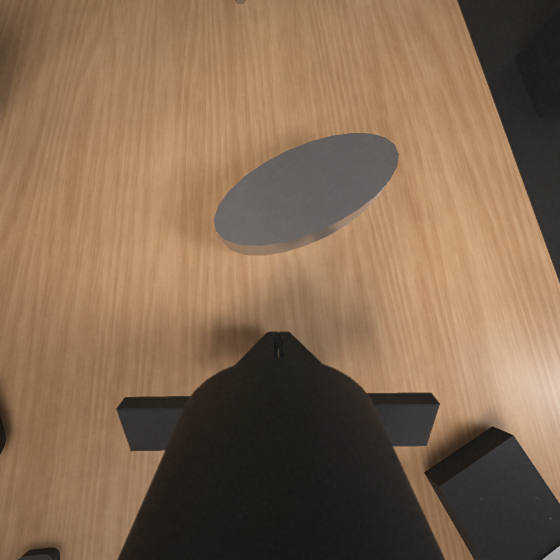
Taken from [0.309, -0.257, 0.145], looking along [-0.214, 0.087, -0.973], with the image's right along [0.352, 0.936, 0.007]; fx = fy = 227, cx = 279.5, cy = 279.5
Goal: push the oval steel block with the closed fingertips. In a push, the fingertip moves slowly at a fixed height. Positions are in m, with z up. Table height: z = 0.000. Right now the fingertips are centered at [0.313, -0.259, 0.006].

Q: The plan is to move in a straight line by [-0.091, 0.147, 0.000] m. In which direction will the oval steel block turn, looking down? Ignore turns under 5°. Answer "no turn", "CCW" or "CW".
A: no turn
